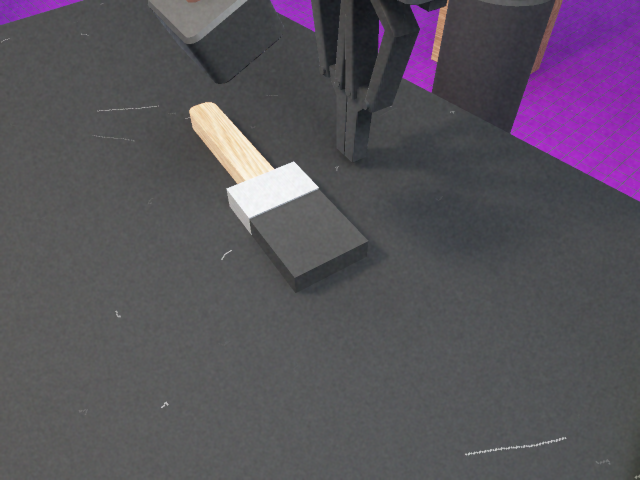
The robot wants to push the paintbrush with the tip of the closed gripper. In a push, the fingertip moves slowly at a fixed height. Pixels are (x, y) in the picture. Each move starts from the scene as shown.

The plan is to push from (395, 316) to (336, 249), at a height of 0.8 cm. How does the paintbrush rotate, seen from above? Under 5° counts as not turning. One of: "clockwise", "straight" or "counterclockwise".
straight

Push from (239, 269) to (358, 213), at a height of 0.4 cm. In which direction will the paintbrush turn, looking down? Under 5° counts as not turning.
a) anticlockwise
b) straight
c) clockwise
a

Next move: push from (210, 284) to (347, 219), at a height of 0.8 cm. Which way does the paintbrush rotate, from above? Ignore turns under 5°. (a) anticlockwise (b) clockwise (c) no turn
a

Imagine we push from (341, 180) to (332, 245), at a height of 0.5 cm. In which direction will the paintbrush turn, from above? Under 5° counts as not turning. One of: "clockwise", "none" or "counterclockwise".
clockwise

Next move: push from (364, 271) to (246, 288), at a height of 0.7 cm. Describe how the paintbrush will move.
It slides, and turns clockwise by about 15° (seen from above).

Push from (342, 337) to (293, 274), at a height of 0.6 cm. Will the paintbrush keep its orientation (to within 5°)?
Yes.

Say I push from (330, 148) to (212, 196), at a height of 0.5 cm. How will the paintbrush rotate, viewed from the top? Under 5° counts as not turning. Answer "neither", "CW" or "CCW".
CCW

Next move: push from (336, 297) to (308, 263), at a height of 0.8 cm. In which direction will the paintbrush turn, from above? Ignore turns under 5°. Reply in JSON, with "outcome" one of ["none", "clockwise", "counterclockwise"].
{"outcome": "none"}

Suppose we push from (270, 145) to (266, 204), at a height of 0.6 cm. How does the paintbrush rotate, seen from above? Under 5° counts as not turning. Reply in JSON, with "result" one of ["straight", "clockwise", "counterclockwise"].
{"result": "straight"}

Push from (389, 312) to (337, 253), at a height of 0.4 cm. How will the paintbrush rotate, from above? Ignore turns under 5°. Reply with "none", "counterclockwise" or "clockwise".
none

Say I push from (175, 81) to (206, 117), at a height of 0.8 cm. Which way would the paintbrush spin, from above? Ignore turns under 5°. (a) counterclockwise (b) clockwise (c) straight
c
